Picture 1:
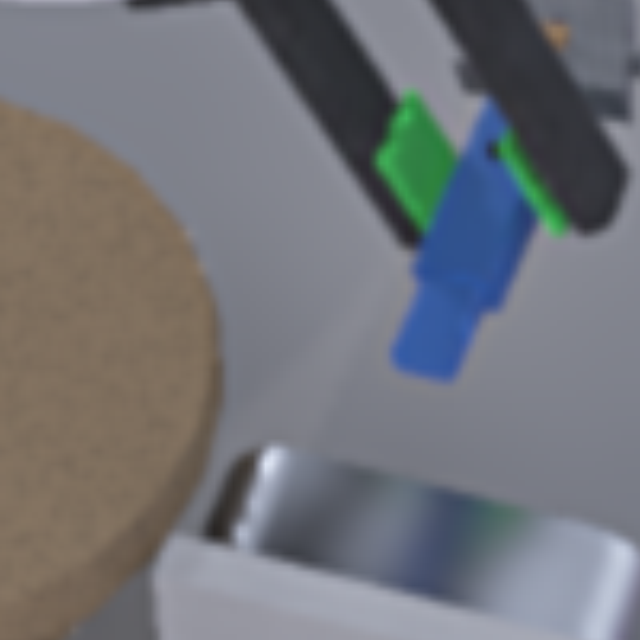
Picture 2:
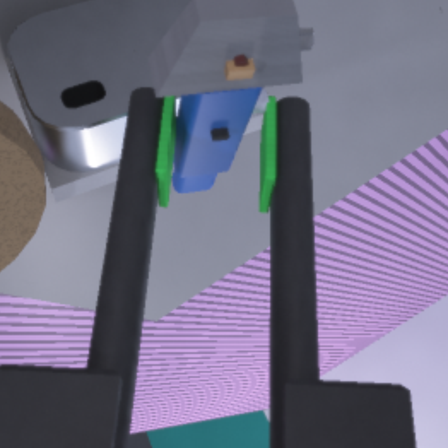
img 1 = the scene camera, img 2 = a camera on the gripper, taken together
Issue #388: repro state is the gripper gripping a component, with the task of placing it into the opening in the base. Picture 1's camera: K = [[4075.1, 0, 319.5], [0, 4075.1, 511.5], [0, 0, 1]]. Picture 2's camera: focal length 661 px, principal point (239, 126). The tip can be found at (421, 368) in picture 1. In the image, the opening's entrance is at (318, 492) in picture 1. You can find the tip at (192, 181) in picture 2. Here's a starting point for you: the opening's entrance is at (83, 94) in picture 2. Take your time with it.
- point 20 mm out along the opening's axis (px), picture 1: (364, 376)
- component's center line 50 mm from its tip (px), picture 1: (560, 48)
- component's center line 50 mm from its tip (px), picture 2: (234, 44)
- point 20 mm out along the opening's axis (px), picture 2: (70, 35)
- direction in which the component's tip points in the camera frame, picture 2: [-0.19, 0.48, 0.85]
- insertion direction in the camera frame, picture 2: [-0.06, 0.58, 0.81]
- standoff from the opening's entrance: 0.8 mm
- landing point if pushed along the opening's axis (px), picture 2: (192, 183)
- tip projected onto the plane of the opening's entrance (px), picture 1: (419, 372)

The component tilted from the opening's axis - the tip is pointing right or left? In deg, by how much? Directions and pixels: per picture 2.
left, 6 degrees

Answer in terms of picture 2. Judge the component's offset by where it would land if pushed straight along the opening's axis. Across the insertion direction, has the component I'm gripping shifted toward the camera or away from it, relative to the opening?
It has shifted toward the camera.

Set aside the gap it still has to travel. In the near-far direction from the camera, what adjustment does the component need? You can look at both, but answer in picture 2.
Move it farther from the camera.

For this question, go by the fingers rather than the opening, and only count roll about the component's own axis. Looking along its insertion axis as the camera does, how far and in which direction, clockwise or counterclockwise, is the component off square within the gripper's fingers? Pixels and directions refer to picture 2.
It's 16° counterclockwise off square in the fingers.

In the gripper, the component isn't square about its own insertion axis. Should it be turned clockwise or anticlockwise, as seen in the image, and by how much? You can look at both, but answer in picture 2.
clockwise, 16°

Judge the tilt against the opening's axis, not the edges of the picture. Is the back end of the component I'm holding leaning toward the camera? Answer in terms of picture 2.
Yes.

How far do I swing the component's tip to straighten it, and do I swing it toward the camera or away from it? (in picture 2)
7°, toward the camera

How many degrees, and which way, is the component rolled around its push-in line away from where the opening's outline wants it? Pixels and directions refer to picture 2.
11° clockwise.

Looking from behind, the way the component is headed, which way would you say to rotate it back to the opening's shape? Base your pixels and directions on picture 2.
Counterclockwise.

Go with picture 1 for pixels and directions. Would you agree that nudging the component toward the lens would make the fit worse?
Yes

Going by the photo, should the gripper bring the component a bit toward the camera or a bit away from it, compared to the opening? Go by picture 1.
A bit away from the camera, 34.7 mm.
